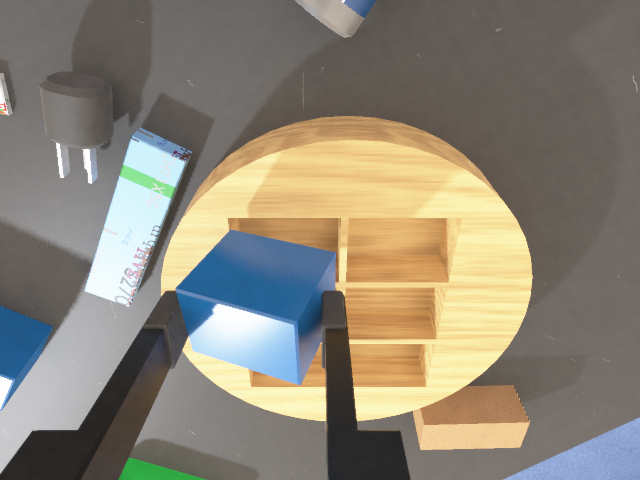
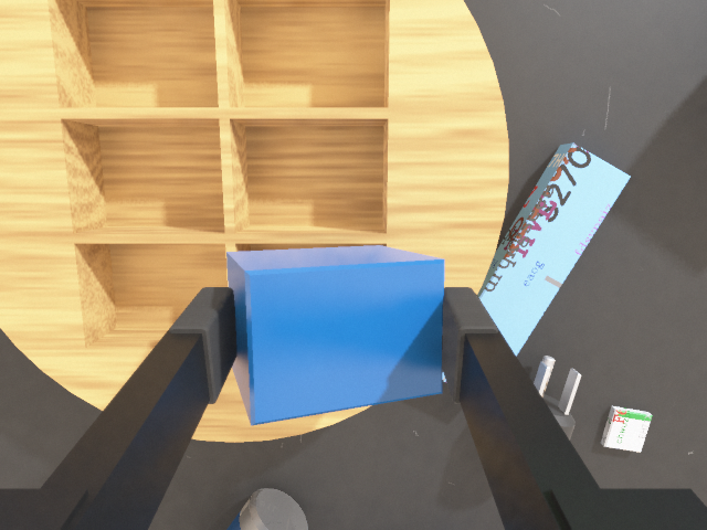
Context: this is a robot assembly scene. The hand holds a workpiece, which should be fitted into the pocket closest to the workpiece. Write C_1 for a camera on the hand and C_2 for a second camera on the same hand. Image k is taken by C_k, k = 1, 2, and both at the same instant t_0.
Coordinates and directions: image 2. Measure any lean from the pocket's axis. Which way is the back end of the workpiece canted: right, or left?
It's canted right.
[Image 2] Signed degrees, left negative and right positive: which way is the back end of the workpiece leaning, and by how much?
+18°
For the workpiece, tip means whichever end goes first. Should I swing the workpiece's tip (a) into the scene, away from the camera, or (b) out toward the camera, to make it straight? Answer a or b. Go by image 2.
b
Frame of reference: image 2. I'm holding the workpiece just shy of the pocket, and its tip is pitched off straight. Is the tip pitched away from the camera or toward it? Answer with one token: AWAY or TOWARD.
AWAY
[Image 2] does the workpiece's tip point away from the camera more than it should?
yes
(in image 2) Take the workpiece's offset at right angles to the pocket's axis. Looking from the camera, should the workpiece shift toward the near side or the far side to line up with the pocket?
Far side
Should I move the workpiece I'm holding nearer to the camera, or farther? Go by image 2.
I should move it farther.
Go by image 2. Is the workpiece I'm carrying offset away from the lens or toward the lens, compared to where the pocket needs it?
It's offset toward the lens.
